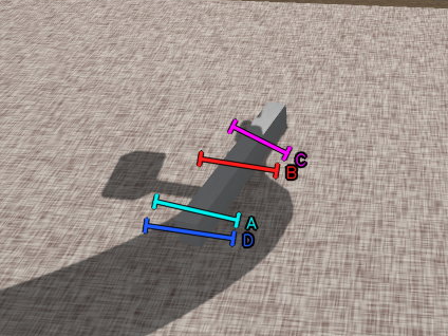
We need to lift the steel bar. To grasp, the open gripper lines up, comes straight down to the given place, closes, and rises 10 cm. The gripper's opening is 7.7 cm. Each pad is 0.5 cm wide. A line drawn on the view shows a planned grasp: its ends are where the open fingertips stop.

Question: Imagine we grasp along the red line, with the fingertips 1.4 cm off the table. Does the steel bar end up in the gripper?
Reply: Yes.
